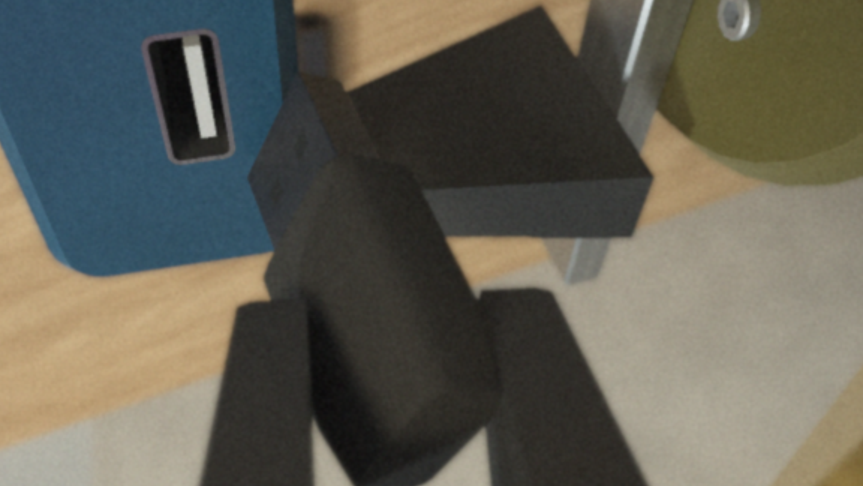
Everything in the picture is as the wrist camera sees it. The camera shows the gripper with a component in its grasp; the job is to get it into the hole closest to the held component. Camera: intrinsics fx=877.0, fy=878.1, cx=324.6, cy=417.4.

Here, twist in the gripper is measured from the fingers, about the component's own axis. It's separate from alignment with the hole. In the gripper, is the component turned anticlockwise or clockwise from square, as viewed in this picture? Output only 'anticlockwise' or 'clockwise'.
clockwise

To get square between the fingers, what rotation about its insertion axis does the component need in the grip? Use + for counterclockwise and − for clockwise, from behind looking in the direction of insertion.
29°

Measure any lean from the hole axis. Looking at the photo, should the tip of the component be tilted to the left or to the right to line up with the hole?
To the right.

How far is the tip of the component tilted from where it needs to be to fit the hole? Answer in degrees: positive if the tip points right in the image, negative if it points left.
-8°

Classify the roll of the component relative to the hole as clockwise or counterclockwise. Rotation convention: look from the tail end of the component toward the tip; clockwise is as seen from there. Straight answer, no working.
Clockwise

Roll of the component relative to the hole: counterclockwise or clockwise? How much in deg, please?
Clockwise, 29°

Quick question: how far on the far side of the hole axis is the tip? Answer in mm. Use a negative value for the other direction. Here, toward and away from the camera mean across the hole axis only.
3.9
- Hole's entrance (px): (191, 101)
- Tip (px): (291, 130)
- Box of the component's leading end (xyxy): [245, 68, 342, 184]
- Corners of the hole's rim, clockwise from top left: (145, 41), (211, 32), (230, 153), (174, 161)
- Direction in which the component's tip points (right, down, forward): [-0.31, -0.82, 0.48]
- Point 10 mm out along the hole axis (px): (202, 184)
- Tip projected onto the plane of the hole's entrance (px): (290, 121)
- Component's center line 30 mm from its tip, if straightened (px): (350, 412)
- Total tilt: 8°
